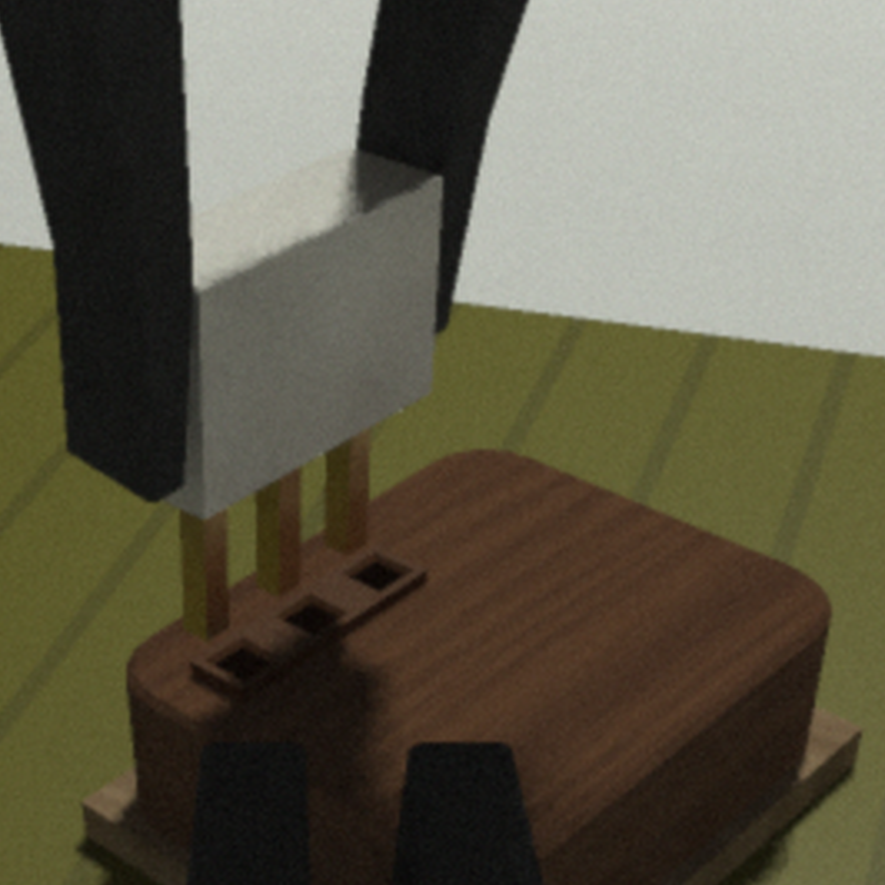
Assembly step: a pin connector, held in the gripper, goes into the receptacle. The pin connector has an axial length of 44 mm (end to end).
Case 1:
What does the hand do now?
Move the pin connector 3.8 mm to the right and 7.5 mm away from the viewer. Then guide it straight in.
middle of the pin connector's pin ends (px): (278, 585)
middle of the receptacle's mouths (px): (311, 614)
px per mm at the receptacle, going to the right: 8.3
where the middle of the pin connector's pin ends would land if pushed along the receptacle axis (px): (280, 651)
